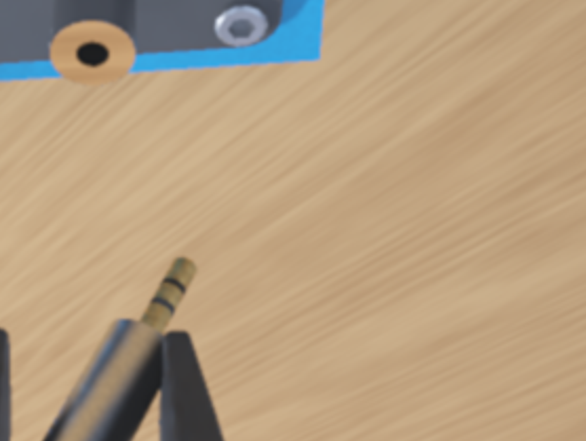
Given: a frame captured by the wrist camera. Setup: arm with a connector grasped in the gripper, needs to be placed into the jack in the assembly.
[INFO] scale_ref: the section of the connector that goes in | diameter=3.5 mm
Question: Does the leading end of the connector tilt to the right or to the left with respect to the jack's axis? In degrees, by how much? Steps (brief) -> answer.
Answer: Leading end at [186, 263]
20 mm back along its center line: [121, 379]
If it were straight, that would be at [192, 393]
The difference has a component of 70.1 px to the left
At about 8.1 px/mm, that's 70.1 / 8.1 = 8.7 mm
Its tail end leans asin(8.7 / 20) = 26° that way, so its leading end points to the right
So: 26° right
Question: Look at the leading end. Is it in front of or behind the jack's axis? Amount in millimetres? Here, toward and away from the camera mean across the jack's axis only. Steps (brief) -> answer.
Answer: Leading end at [186, 263], jack at [92, 54]
Gap along the axis ≈ 8.5 mm
Pushed straight in, it lands at [185, 214]
Its miss has a component of 160.0 px away from the viewer
Scale that way ≈ 5.33 px/mm
Offset = 160.0 / 5.33 = 30.0 mm
So: 30.0 mm behind
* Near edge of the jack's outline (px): [91, 41]
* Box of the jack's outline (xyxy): [75, 41, 109, 67]
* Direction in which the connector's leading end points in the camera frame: [0.47, -0.71, 0.53]
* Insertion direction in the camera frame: [0.04, -0.78, 0.62]
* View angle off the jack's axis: 42°
